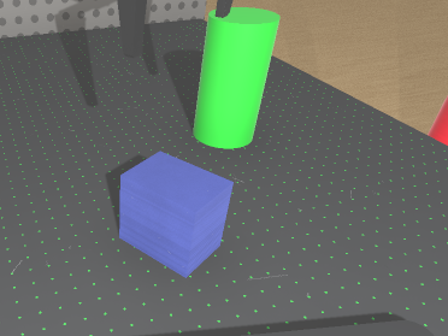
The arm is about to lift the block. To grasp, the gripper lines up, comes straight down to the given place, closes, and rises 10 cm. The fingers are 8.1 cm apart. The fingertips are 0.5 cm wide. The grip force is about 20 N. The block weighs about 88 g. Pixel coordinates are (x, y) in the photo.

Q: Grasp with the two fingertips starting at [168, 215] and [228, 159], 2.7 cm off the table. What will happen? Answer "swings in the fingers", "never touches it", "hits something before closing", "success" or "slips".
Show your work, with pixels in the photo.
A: Way in: a finger hits the block at [174, 187].
Answer: hits something before closing
